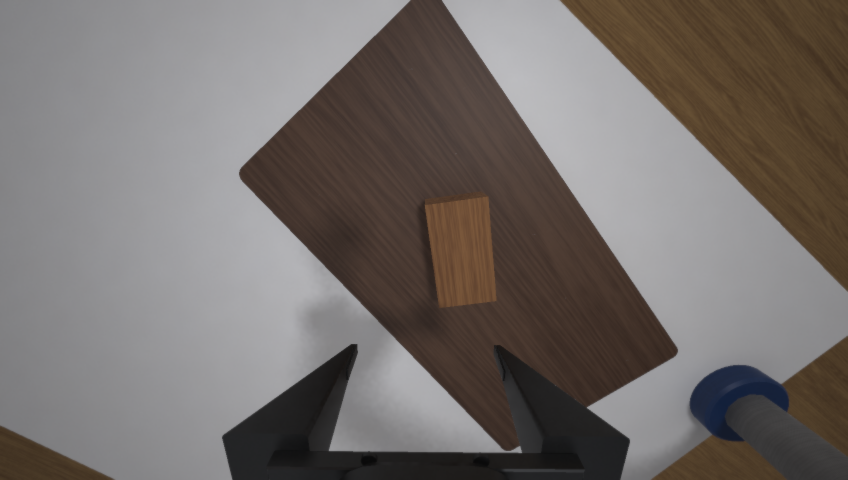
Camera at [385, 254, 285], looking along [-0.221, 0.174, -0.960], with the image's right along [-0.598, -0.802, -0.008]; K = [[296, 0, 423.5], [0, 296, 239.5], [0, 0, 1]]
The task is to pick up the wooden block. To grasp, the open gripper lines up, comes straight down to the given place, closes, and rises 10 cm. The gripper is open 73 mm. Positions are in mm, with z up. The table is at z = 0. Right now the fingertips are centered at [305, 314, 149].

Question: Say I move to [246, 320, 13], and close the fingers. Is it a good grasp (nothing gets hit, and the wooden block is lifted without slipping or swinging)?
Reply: No

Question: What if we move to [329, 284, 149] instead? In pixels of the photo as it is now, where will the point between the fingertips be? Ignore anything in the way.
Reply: [445, 283]

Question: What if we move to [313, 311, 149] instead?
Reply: [420, 334]

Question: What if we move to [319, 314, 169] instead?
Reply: [406, 354]

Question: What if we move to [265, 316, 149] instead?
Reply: [465, 398]

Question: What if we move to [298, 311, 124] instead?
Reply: [435, 327]

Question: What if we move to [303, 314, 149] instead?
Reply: [427, 350]

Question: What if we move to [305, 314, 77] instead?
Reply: [425, 289]

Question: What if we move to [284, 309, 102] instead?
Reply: [449, 322]
